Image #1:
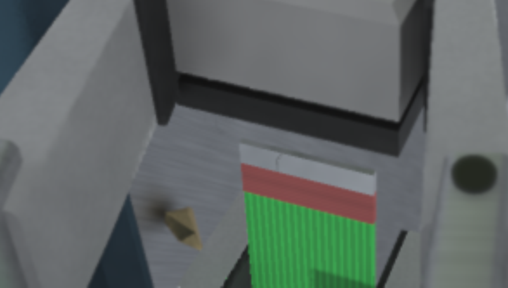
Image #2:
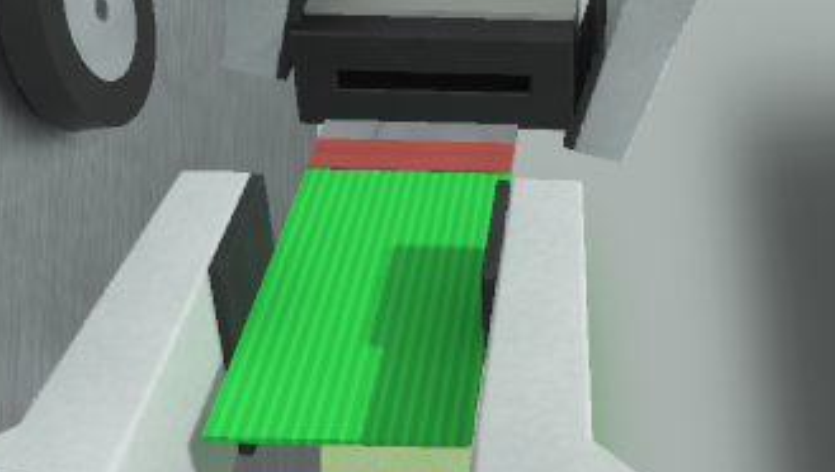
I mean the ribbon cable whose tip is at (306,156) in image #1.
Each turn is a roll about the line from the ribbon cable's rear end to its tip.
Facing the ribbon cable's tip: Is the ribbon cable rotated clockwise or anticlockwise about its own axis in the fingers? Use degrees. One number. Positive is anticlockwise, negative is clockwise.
0

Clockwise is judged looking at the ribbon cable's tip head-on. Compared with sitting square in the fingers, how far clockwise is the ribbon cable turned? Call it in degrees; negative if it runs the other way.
0
